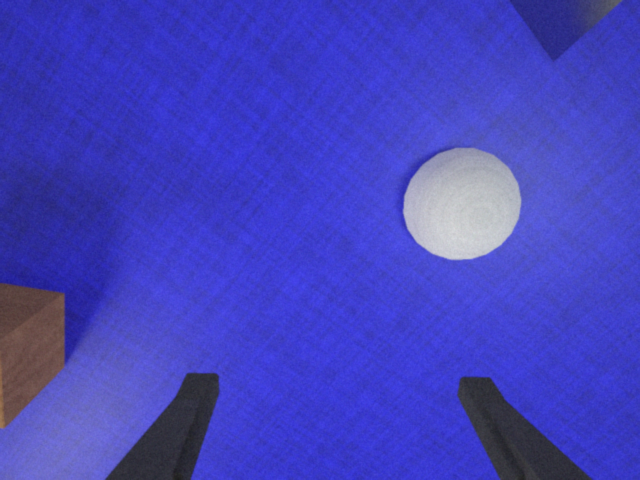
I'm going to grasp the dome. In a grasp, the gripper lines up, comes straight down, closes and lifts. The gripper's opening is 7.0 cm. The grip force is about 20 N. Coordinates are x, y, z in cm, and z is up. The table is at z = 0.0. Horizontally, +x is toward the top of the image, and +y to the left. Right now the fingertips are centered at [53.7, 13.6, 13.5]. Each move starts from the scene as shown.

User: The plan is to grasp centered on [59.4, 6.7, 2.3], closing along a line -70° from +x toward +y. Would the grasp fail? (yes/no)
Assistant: yes

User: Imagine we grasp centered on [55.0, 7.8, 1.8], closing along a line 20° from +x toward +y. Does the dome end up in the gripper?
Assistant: No
